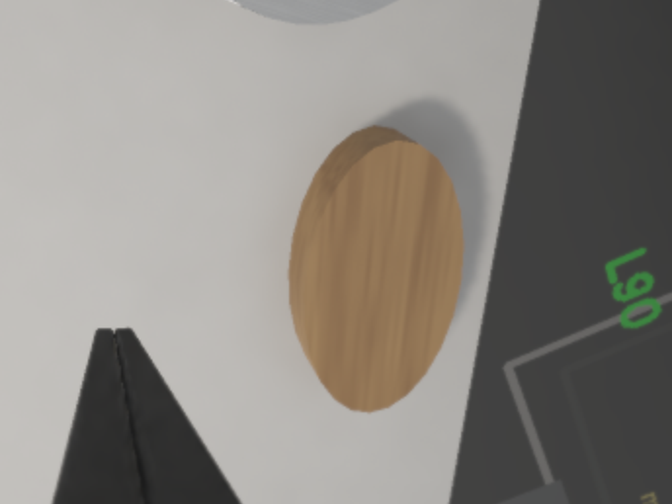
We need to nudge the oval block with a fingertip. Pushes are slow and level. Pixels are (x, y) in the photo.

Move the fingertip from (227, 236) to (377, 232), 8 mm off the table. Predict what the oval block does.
It slides, and turns clockwise by about 25° (seen from above).
